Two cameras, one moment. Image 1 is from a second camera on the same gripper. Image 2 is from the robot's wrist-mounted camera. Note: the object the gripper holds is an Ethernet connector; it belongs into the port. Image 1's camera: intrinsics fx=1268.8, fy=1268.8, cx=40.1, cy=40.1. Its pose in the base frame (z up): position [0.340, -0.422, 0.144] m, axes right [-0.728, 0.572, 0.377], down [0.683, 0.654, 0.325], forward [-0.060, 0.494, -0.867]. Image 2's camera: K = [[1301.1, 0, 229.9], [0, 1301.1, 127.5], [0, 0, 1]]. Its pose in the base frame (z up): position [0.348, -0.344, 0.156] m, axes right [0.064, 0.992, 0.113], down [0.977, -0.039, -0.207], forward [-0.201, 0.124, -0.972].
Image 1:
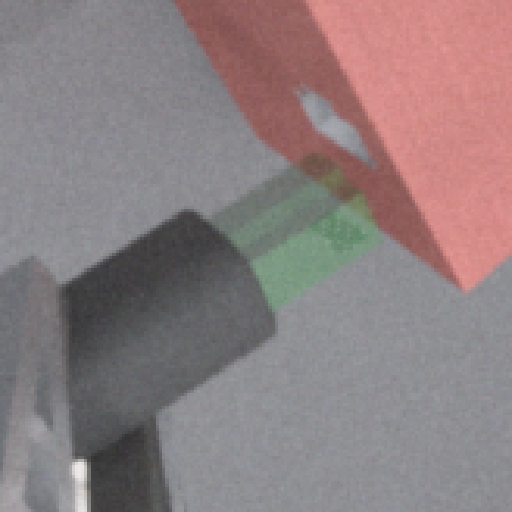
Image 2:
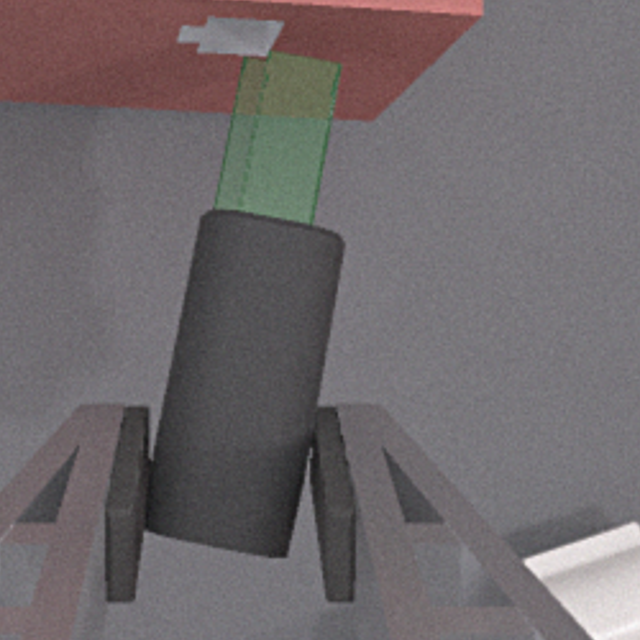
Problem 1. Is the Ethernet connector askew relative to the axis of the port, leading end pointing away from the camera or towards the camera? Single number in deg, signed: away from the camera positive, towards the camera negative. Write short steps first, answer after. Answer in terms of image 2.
If it were straight, the Ethernet connector would be seen about 75° from end-on
It's seen about 74° from end-on
Its rear end leans 75 - 74 = 1° towards the camera, so its leading end points away from the camera
Answer: 1
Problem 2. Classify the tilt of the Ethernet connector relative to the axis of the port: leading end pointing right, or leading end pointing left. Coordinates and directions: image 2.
right
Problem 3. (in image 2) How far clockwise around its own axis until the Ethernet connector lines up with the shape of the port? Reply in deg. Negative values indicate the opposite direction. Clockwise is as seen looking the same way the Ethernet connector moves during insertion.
7
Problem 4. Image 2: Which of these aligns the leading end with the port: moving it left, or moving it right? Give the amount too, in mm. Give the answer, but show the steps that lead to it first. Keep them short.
Leading end at (302, 72), port at (239, 37)
Gap along the axis ≈ 4.0 mm
Pushed straight in, it lands at (303, 31)
Its miss has a component of 63.7 px right
Scale that way ≈ 10.62 px/mm
Offset = 63.7 / 10.62 = 6.0 mm
Answer: left, 6.0 mm
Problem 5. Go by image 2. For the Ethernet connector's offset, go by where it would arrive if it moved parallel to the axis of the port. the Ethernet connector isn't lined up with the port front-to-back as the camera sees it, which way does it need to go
back, away from the camera
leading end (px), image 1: (344, 197)
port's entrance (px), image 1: (334, 128)
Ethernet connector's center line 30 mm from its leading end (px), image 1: (115, 342)
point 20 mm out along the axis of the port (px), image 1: (196, 242)
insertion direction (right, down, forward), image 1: [0.78, -0.62, 0.11]
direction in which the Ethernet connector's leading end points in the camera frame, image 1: [0.85, -0.49, 0.18]
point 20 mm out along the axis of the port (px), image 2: (232, 246)
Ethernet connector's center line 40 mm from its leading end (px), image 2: (219, 514)
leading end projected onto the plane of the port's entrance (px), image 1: (371, 174)
